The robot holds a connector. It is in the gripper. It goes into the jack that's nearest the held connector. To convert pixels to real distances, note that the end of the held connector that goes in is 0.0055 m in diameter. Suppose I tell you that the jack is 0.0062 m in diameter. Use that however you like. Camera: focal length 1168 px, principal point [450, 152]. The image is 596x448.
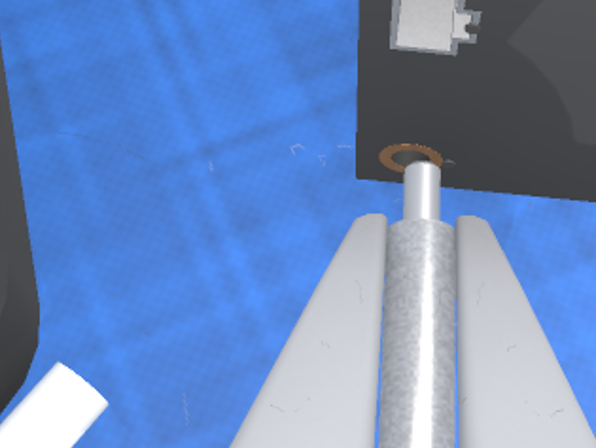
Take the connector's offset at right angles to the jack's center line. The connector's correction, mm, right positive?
-1.9 mm

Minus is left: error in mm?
1.9 mm

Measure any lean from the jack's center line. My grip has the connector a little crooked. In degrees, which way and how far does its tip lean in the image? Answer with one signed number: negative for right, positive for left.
4°

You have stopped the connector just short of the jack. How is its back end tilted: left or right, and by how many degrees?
Right, 4°

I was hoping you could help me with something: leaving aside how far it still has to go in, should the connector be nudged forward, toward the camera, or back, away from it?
back
